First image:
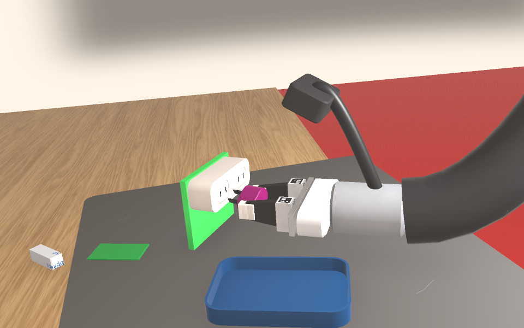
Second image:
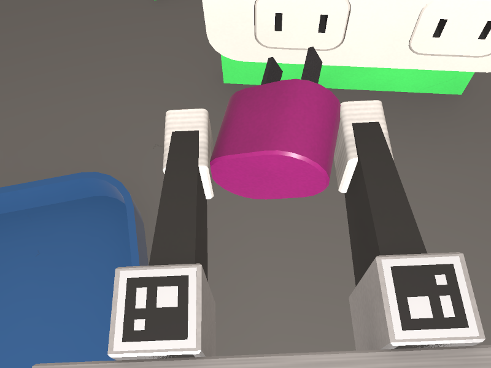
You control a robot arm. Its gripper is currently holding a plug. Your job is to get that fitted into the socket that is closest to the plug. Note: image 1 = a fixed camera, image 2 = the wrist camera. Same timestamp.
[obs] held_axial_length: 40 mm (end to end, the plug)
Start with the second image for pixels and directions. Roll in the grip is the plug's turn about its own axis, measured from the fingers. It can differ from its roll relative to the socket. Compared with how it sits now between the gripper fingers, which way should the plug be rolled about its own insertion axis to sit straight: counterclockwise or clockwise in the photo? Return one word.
clockwise

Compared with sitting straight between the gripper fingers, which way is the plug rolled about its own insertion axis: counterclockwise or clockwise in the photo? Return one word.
counterclockwise

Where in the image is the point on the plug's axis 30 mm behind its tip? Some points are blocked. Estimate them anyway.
[273, 146]

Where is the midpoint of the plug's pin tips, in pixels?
[295, 59]

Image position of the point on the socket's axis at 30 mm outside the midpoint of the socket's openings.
[296, 107]

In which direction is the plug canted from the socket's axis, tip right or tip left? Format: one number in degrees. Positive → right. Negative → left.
8

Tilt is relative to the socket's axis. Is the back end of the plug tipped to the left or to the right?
left

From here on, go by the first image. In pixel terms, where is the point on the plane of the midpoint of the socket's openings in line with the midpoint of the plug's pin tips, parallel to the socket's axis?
[223, 194]

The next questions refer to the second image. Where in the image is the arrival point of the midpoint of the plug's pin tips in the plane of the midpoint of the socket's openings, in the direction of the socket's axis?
[296, 32]

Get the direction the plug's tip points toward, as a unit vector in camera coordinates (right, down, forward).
[0.23, -0.86, 0.45]

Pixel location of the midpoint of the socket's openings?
[300, 23]

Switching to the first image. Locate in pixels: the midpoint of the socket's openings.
[223, 191]

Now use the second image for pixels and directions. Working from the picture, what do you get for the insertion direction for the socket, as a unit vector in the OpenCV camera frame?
[0.09, -0.89, 0.46]

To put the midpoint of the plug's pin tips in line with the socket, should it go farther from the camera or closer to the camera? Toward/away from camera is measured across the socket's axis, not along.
Closer

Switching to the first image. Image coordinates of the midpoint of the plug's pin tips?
[231, 195]

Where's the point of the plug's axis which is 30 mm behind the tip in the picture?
[253, 200]

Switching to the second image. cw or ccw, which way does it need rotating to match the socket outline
cw

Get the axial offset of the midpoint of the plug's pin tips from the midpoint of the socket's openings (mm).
10.4 mm

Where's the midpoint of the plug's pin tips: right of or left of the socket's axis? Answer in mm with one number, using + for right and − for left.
-1.0

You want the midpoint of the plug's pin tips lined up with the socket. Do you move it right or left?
Right

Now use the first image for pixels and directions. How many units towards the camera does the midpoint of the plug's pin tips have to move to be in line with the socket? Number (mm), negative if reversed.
0.7

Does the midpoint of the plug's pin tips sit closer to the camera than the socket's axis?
No
